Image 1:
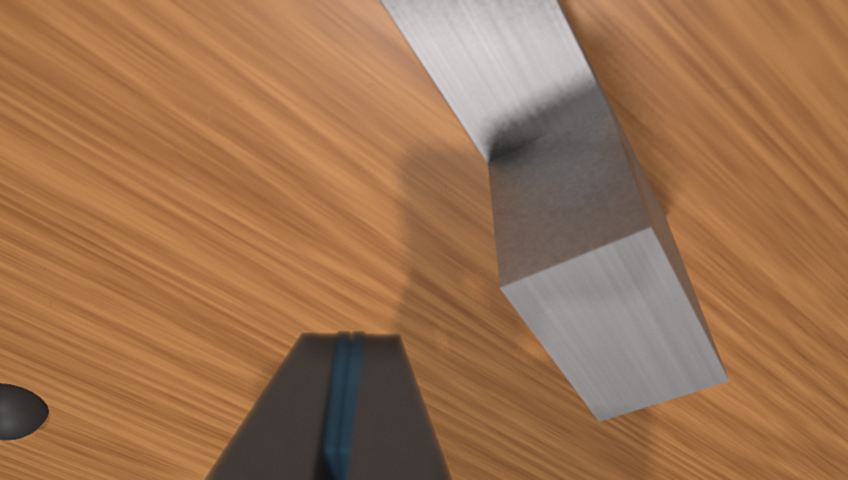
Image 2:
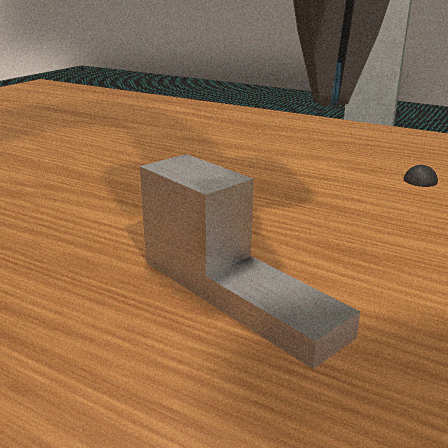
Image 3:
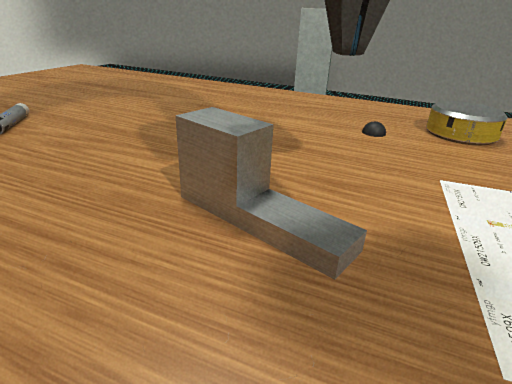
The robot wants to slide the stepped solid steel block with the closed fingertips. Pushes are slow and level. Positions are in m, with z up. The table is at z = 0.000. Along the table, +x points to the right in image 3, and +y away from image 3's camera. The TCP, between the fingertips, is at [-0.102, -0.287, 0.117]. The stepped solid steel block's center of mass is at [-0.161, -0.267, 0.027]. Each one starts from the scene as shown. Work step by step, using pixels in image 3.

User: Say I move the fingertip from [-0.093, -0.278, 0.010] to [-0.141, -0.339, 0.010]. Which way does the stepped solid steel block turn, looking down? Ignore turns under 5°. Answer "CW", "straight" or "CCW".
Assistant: Center of mass: [240, 178]
Path: [333, 209] to [269, 262]
Looking along the push, its line passes 0.060 m left of the center of mass.
Pushing on the left turns it clockwise.
Answer: CW

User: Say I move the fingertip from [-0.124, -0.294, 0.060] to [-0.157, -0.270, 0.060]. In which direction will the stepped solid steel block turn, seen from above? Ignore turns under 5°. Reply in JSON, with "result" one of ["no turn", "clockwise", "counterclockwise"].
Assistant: Center of mass: [240, 178]
Path: [300, 152] to [247, 137]
The line of the push goes through the center of mass.
That leaves almost no lever to turn it.
Answer: {"result": "no turn"}

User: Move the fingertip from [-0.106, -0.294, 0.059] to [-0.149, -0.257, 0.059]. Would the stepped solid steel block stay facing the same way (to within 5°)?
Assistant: Center of mass: [240, 178]
Path: [328, 154] to [259, 133]
Looking along the push, its line passes 0.015 m right of the center of mass.
Pushing on the right turns it counterclockwise.
Answer: No

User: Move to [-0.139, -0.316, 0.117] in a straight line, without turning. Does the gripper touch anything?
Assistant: Path of the gripper's tip: [347, 54] to [286, 59]
Height above the table: 0.117 m to 0.117 m
Nothing is in the way.
Answer: No

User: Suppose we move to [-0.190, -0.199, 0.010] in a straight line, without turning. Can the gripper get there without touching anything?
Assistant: Path of the gripper's tip: [347, 54] to [212, 161]
Height above the table: 0.117 m to 0.010 m
After 0.089 m, a finger hits the stepped solid steel block at [249, 117].
Answer: No.
